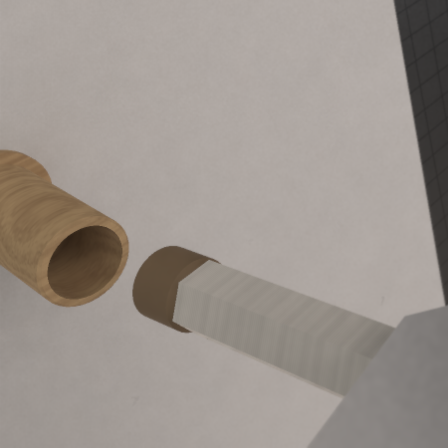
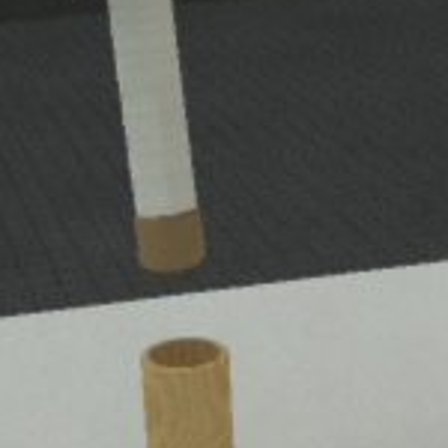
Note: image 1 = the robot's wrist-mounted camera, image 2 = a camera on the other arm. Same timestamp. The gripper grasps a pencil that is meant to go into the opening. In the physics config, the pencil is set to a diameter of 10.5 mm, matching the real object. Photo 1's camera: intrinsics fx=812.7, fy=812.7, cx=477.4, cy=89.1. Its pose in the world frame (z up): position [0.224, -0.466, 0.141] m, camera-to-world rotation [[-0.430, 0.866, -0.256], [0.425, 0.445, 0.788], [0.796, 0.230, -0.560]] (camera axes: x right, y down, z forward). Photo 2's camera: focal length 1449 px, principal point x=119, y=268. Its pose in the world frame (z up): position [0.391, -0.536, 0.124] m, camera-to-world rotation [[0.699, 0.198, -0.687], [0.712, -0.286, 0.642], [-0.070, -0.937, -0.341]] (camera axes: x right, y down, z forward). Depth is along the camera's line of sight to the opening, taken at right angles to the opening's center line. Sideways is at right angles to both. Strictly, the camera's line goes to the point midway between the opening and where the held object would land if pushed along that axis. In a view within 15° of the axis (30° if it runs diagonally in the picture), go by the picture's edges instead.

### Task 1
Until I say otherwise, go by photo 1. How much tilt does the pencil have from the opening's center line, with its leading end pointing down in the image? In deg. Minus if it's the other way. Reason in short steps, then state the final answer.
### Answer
Leading end at x=160, y=280
30 mm back along its center line: x=314, y=341
If it were straight, that would be at x=299, y=367
The difference has a component of 29.1 px up in the image
At about 8.57 px/mm, that's 29.1 / 8.57 = 3.4 mm
Its back end leans asin(3.4 / 30) = 7° that way, so its leading end points down in the image
Answer: 7
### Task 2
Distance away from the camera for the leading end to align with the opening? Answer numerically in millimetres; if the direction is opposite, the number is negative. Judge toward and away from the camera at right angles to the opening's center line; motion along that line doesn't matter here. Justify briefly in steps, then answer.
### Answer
Photo 1: leading end at x=160, y=280, opening at x=86, y=262
Photo 2: leading end at x=173, y=263, opening at x=184, y=353
Let g be the gap along the axis, d the offset away from photo 1's camera, and s the offset downward in photo 1
s ≈ -3.4 mm
In photo 1 it looks 9.6 mm out along the axis: 0.61 g + 0.79 d + 0.02 s = 9.6
In photo 2 it looks 14.4 mm out along the axis: 0.92 g + 0.23 d - 0.32 s = 14.4
Solving: g = 14.1 mm, d = 1.3 mm
Answer: -1.3
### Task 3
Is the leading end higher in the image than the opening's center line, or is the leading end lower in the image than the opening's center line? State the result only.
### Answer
Higher
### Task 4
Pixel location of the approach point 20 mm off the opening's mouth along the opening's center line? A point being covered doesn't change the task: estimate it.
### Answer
x=162, y=312
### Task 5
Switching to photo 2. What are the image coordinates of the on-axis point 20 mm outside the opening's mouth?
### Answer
x=177, y=236
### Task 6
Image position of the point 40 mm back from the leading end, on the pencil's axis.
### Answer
x=140, y=14
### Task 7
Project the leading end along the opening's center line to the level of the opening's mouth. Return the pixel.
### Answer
x=178, y=344
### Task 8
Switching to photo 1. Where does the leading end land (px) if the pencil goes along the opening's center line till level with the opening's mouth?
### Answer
x=107, y=247
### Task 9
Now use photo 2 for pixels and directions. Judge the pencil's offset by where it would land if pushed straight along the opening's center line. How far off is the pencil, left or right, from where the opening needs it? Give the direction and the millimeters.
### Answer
0.9 mm left
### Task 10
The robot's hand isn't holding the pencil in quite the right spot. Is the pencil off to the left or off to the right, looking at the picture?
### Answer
It's off to the left.
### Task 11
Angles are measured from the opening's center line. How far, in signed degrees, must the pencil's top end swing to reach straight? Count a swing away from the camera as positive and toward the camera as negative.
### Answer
-5°
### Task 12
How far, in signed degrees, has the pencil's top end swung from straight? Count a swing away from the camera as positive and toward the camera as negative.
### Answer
+5°
